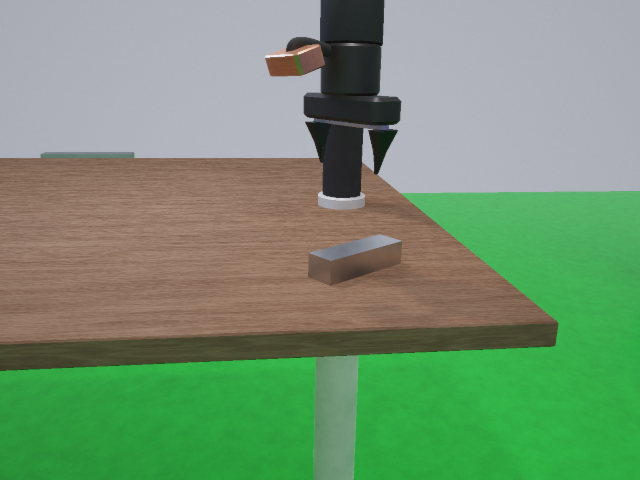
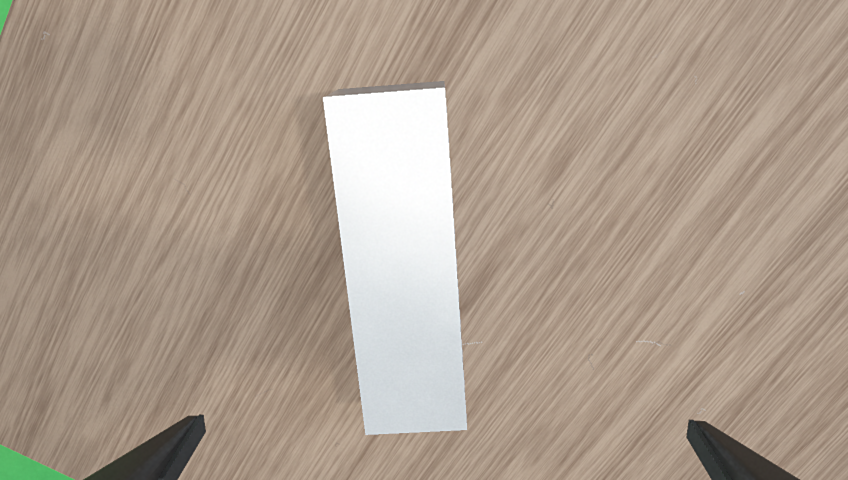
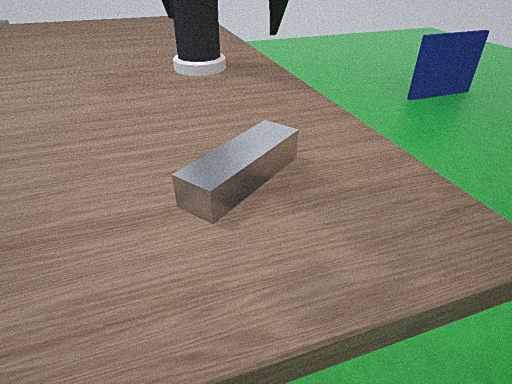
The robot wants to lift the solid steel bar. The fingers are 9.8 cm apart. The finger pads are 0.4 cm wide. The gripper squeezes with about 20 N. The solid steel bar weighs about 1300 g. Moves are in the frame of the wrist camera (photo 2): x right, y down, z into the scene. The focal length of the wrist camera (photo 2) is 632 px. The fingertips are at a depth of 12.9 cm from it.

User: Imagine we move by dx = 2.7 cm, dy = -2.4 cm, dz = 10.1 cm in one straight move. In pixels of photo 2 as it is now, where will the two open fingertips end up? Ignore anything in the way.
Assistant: [374, 276] and [644, 277]

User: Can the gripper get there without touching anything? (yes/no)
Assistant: no

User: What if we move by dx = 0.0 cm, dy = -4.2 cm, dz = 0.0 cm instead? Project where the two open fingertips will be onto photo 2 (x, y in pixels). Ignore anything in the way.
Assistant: [205, 219] and [687, 219]
